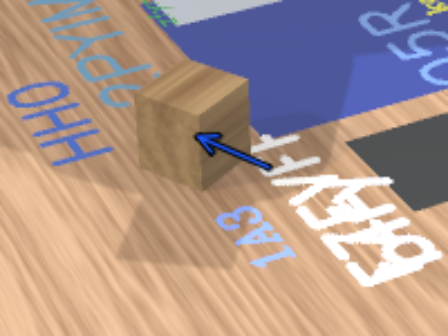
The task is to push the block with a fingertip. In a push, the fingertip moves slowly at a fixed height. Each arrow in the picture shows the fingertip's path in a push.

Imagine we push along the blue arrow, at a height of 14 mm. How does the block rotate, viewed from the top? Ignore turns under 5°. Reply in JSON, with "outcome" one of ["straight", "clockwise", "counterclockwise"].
{"outcome": "clockwise"}
